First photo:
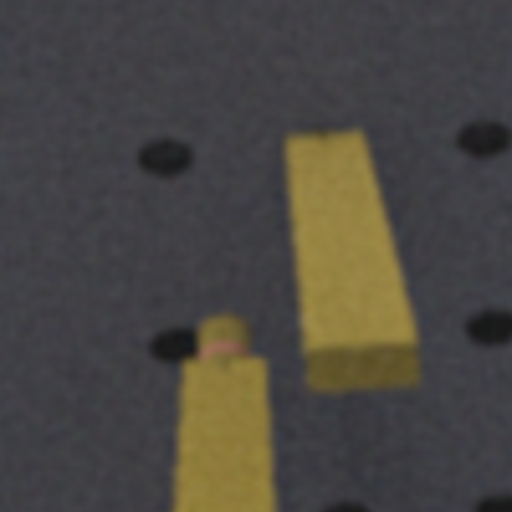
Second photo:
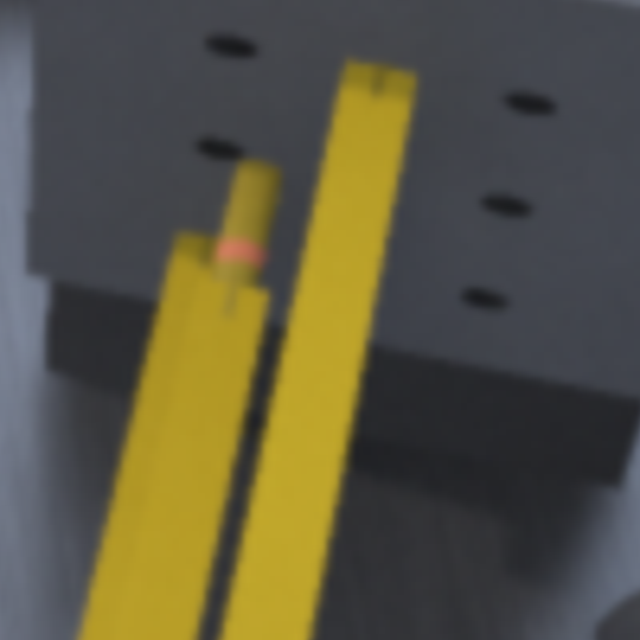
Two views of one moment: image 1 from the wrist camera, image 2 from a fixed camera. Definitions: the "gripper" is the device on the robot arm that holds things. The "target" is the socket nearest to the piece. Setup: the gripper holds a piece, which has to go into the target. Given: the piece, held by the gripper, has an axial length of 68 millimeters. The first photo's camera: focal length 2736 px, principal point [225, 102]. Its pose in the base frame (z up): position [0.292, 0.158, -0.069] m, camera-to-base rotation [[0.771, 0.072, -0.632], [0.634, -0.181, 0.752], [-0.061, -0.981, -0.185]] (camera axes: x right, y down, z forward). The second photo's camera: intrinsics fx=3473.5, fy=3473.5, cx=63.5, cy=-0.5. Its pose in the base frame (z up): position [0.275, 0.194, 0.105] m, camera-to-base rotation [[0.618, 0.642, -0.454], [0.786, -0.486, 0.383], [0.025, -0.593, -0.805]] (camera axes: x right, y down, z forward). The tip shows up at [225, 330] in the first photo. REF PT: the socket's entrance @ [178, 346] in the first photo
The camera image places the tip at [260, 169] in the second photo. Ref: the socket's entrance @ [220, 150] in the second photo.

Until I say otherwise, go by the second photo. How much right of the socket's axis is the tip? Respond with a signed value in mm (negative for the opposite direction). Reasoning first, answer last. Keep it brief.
Tip at [260, 169], socket at [220, 150]
Gap along the axis ≈ 2.1 mm
Pushed straight in, it lands at [265, 147]
Its miss has a component of 43.6 px right
Scale that way ≈ 12.64 px/mm
Offset = 43.6 / 12.64 = 3.4 mm
Final answer: 3.4
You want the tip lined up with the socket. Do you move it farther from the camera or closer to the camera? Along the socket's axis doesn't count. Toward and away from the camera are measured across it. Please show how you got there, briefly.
The second photo: tip at [260, 169], socket at [220, 150]
The first photo: tip at [225, 330], socket at [178, 346]
Let g be the gap along the axis, d the offset away from the second photo's camera, and s the offset to the right in the second photo
s ≈ 3.4 mm
In the second photo it looks 0.7 mm out along the axis: 0.83 g + 0.56 d = 0.7
In the first photo it looks -1.4 mm out along the axis: 0.27 g + 0.96 d - 0.06 s = -1.4
Solving: g = 2.1 mm, d = -1.8 mm
Final answer: farther
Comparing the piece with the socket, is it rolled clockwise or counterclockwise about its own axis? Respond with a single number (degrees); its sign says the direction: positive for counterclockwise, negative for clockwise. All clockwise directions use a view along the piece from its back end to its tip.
-1
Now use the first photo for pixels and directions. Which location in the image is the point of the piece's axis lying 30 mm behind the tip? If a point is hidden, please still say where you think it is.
[225, 460]
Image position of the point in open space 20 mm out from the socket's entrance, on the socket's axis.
[172, 429]
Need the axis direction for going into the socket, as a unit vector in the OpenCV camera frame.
[0.00, -0.19, 0.98]
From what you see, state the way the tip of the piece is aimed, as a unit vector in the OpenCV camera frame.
[0.00, -0.19, 0.98]
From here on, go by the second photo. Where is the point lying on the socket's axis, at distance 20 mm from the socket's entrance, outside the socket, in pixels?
[170, 362]
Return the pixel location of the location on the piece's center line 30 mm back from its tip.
[186, 500]
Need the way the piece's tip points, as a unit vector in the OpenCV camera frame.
[0.22, -0.78, 0.58]
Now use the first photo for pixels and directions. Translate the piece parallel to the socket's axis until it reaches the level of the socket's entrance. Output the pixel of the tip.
[225, 322]
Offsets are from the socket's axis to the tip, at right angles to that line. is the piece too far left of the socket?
no
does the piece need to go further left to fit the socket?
yes
